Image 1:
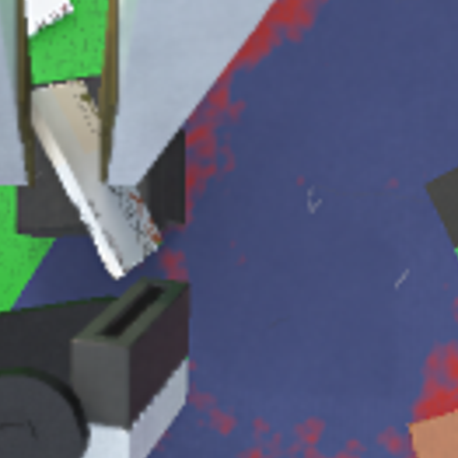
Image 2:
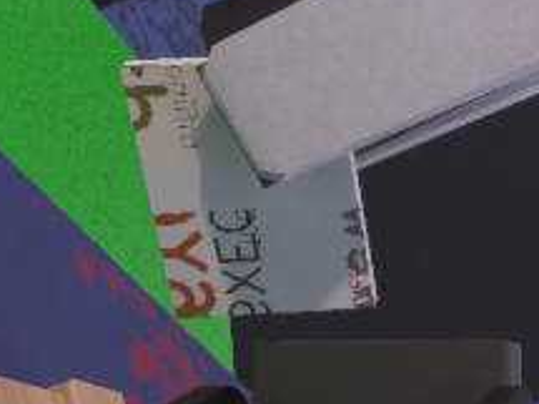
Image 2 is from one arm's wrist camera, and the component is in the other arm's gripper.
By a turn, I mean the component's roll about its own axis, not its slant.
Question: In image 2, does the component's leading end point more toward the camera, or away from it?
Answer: Away
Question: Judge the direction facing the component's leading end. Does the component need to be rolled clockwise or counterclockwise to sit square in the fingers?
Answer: Clockwise
